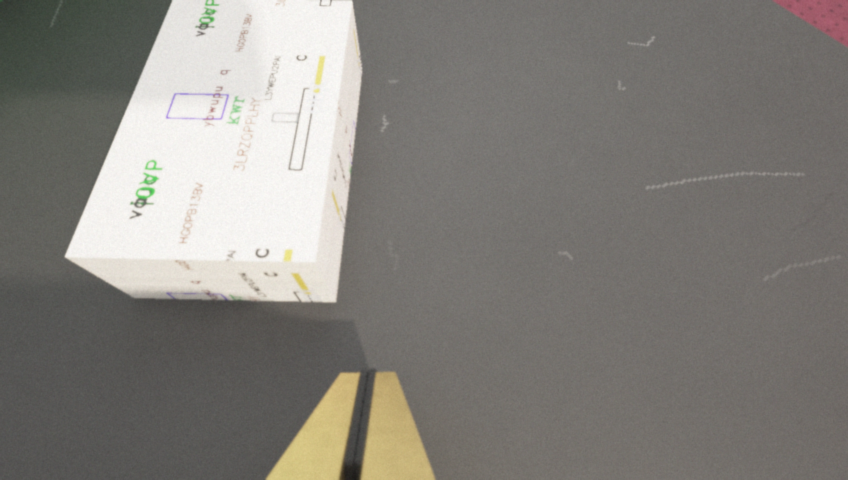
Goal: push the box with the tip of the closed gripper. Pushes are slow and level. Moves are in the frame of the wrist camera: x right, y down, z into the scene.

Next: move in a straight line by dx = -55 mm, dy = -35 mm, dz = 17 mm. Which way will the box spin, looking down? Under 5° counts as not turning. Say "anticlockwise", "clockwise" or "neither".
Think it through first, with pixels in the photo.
The push goes from (370, 393) to (152, 226).
In the photo, it goes mostly left.
The center of mass is at (249, 140). Projected to the push's height, it's at (252, 145).
The push's line passes below the center of mass.
Pushing left, below the center of mass, turns it clockwise.
Answer: clockwise

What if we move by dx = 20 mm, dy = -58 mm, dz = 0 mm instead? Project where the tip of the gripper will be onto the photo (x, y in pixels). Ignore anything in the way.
(469, 110)

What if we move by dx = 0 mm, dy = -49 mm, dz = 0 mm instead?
(370, 152)
